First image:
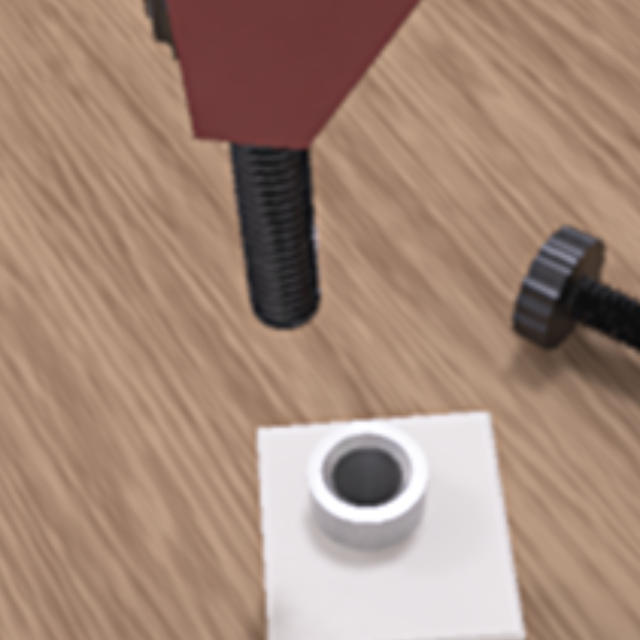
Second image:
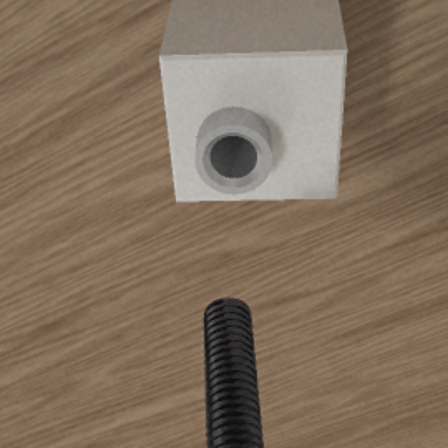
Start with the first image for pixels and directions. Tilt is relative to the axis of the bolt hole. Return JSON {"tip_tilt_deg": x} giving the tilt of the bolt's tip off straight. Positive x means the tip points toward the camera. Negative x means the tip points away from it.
{"tip_tilt_deg": -4.5}
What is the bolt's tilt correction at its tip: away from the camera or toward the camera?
The tip needs 4.5° toward the camera.
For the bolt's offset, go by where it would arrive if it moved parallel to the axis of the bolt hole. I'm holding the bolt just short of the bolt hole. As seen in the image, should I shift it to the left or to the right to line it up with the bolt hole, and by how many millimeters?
To the right, 10.1 mm
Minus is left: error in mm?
-10.1 mm
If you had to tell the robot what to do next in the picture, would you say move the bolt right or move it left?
I'd say move it right.
